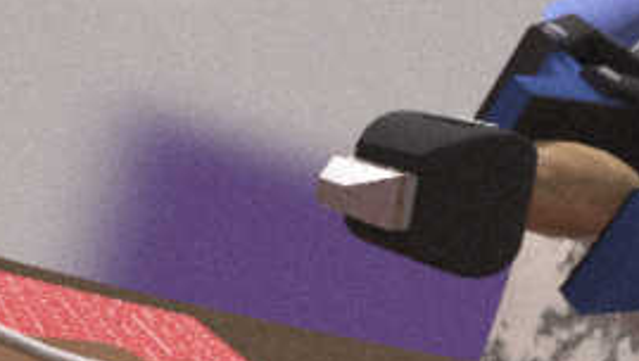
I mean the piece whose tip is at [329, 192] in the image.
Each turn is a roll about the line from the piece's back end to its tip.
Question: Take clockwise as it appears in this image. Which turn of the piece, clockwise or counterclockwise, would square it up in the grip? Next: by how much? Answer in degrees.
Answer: 27 degrees clockwise
